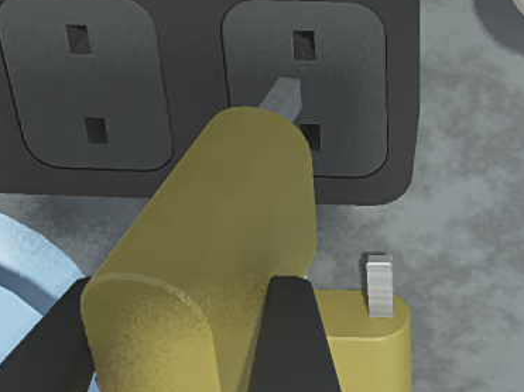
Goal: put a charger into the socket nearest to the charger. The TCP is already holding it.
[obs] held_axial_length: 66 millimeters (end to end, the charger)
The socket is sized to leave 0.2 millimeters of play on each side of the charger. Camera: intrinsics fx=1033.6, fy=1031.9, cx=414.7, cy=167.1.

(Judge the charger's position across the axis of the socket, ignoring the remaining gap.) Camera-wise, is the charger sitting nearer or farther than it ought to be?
farther
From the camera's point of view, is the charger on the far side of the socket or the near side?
The far side
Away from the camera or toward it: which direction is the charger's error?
Away from the camera.
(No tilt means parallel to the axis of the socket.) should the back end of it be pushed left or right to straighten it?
right
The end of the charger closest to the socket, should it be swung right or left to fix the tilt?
It should be swung left.
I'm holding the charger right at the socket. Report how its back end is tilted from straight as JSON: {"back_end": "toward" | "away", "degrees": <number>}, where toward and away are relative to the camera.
{"back_end": "away", "degrees": 3}
